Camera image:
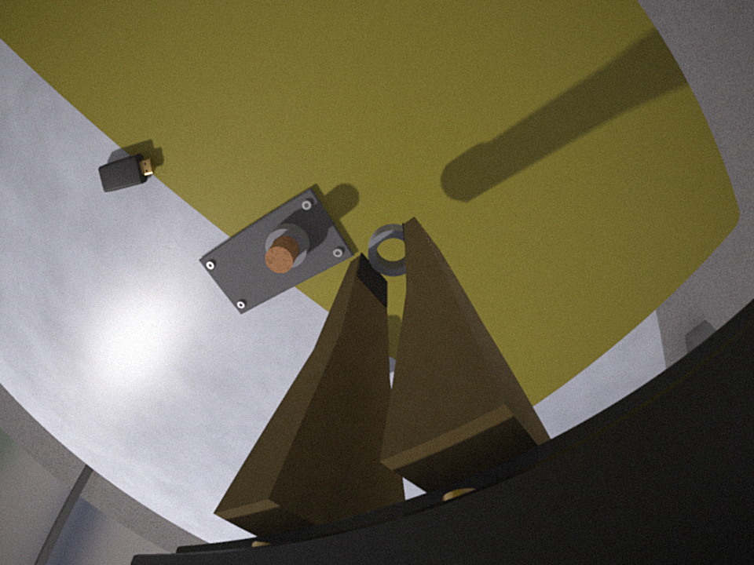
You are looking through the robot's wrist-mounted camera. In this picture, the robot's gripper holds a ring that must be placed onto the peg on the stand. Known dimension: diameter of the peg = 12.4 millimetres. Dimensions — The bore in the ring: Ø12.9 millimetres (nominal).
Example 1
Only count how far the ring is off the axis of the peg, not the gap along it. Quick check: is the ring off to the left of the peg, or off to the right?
It's off to the right.
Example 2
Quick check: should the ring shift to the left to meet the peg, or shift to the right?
It should shift to the left.
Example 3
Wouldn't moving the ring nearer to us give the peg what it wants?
No
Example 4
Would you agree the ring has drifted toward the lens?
Yes
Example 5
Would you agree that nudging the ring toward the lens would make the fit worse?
Yes
